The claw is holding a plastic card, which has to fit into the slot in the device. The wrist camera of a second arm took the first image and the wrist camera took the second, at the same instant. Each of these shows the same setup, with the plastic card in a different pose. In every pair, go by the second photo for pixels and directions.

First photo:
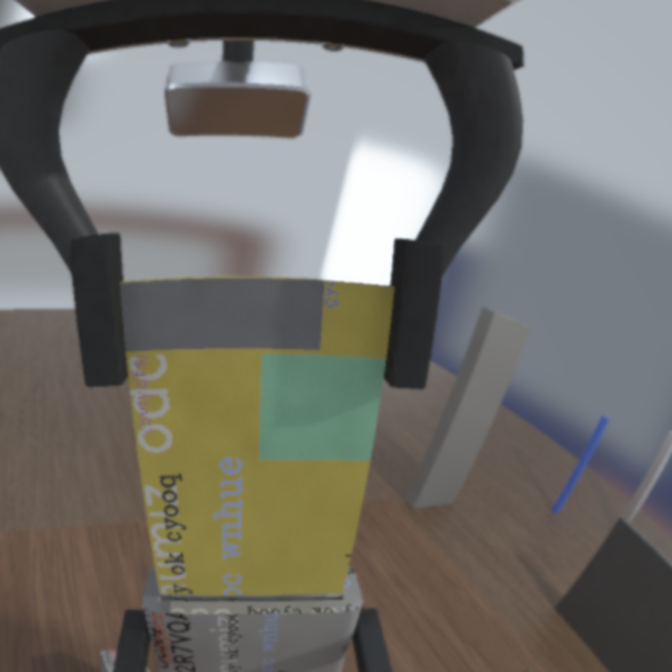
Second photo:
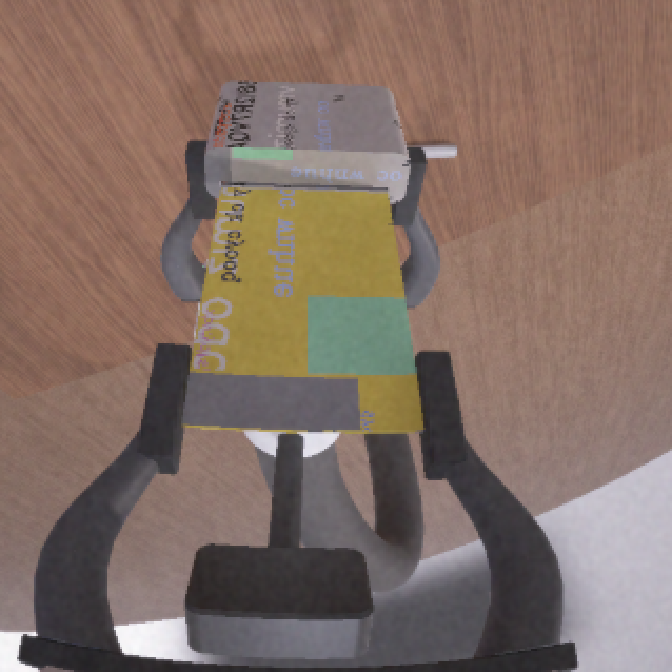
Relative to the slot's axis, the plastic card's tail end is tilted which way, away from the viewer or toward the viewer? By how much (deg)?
0.0°
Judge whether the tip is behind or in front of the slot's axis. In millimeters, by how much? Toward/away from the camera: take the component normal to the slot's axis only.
0 mm
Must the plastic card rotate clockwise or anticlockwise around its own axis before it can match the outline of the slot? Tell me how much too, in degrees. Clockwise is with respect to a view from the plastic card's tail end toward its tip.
0.0°
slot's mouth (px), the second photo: (304, 187)

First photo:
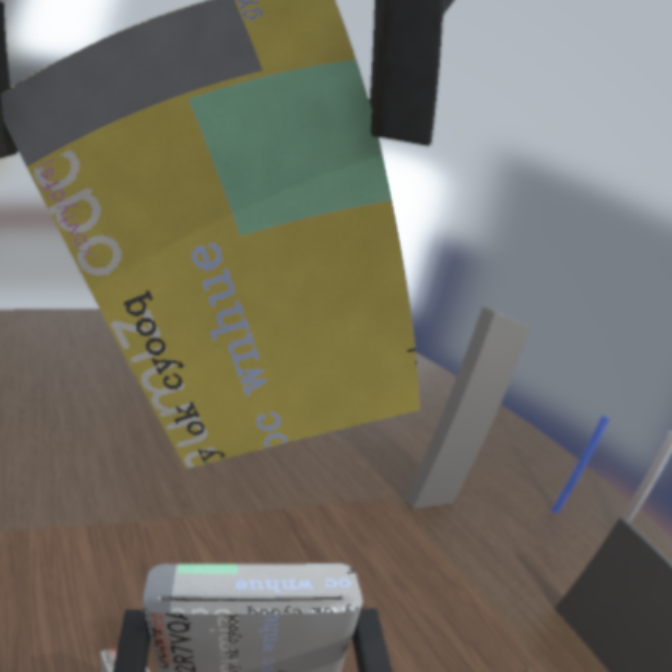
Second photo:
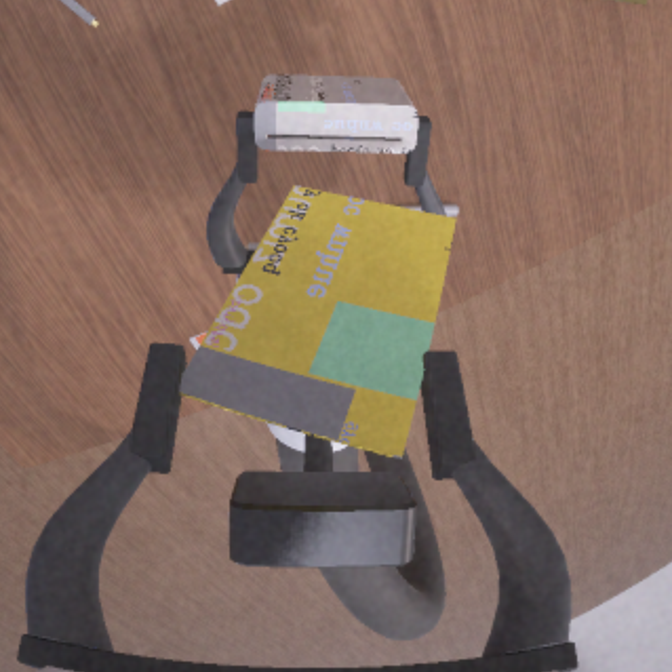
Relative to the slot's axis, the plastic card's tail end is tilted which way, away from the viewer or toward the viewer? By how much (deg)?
away, 6.7°
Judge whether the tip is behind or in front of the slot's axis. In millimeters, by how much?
behind, 4 mm
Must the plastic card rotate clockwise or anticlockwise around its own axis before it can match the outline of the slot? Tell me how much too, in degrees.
anticlockwise, 0.8°
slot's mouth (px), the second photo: (334, 137)
